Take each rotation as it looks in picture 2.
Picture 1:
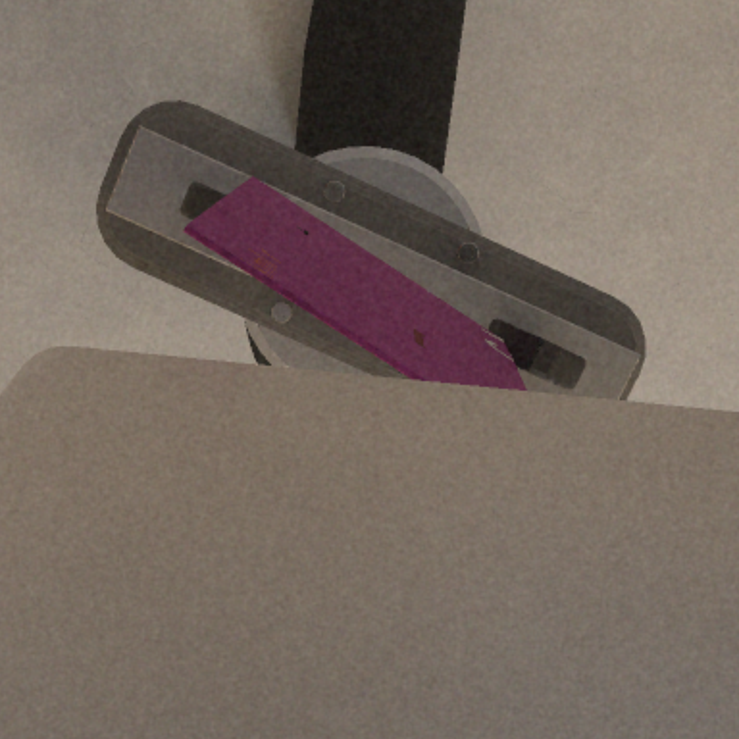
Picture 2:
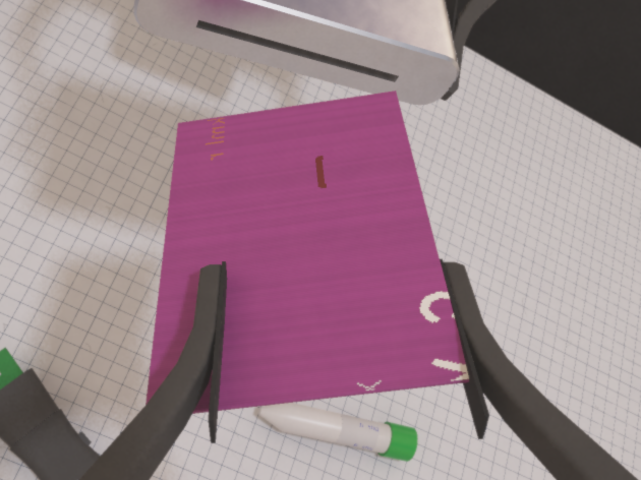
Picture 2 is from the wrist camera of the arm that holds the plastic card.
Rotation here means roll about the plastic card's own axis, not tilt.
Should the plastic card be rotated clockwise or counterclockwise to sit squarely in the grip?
clockwise
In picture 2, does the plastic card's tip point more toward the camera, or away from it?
away
